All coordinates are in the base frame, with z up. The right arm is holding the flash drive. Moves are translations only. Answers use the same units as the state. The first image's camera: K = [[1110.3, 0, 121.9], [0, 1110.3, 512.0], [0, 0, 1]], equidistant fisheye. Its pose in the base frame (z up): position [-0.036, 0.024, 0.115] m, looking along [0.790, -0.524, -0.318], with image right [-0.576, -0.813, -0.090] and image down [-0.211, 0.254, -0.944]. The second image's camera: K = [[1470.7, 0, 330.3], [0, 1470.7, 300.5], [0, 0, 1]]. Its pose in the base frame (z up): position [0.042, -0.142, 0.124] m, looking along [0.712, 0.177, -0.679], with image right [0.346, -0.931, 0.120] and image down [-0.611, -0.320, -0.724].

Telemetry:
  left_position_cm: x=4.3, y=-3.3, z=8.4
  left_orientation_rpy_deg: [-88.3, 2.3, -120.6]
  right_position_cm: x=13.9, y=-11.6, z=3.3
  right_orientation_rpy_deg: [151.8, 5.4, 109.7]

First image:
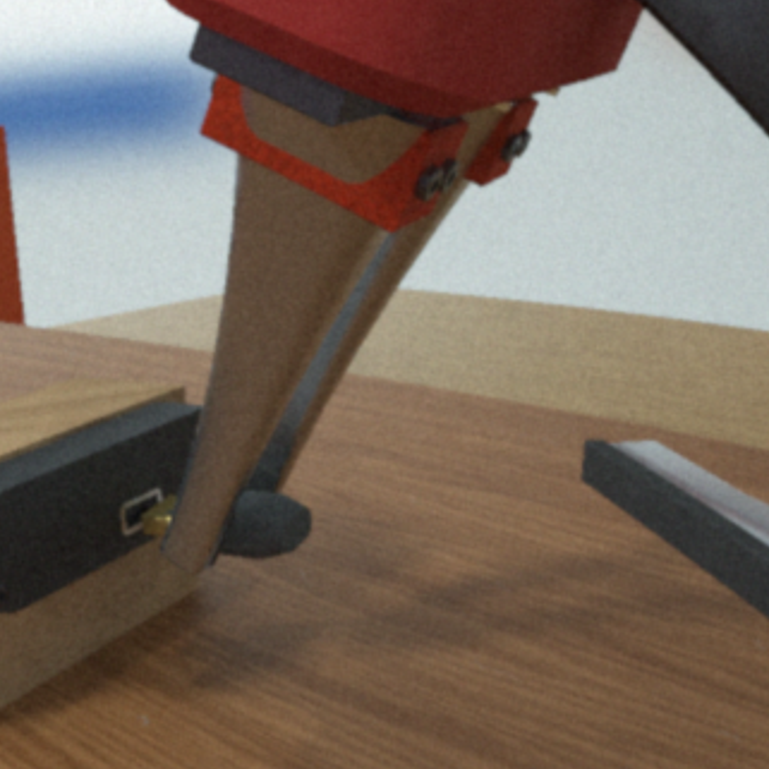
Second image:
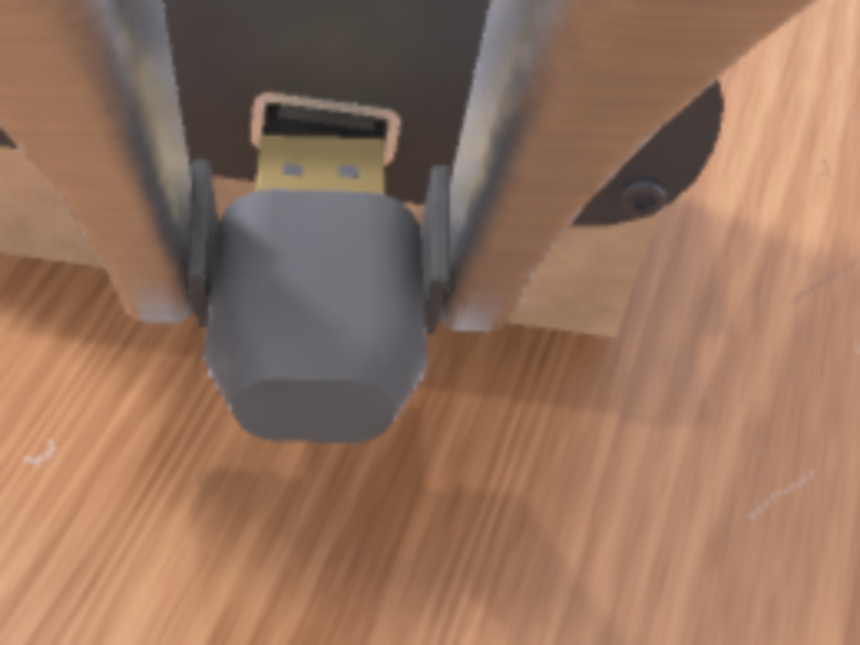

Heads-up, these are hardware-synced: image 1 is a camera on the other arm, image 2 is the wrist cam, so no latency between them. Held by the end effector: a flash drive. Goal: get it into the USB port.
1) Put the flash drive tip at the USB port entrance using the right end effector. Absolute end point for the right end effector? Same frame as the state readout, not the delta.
x=14.3, y=-11.5, z=3.3
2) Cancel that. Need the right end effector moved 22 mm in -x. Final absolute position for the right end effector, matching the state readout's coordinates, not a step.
x=11.7, y=-11.6, z=3.3
